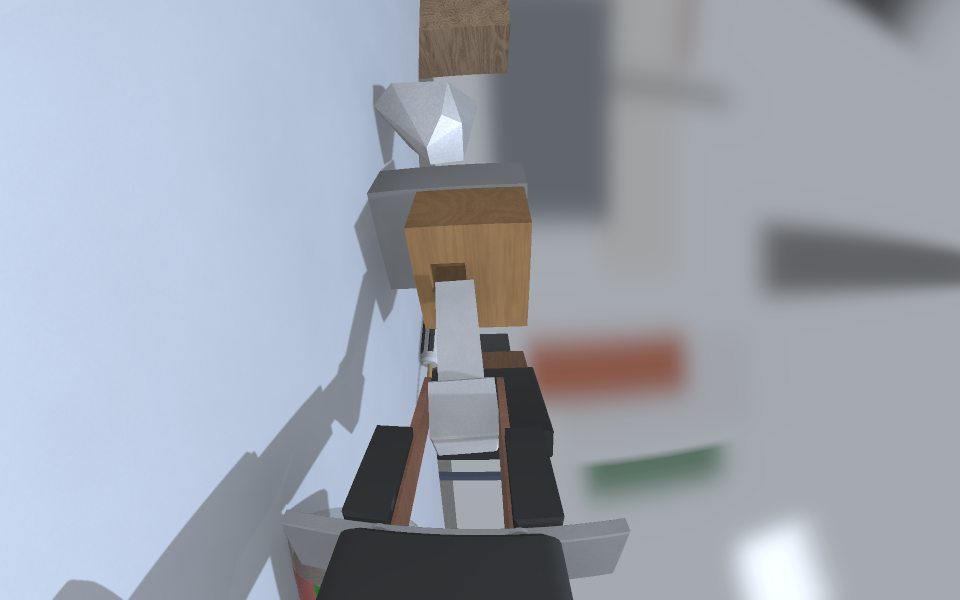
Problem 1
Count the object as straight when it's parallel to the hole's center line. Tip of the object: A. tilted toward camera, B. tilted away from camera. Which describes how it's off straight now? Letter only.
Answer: A

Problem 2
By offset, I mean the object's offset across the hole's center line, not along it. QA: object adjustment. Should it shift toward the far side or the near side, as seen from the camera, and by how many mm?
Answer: Near side, 3.1 mm

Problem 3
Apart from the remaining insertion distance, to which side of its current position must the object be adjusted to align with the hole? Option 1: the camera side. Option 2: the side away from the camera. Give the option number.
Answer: 1

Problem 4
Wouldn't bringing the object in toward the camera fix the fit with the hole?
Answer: Yes

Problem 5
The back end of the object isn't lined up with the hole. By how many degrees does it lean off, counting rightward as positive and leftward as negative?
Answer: +7°

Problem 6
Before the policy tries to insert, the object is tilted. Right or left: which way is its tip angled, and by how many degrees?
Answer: Left, 7 degrees

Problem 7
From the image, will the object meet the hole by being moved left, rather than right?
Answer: Yes

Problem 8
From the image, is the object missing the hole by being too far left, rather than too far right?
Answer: No

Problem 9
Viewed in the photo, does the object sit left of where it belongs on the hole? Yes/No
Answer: No
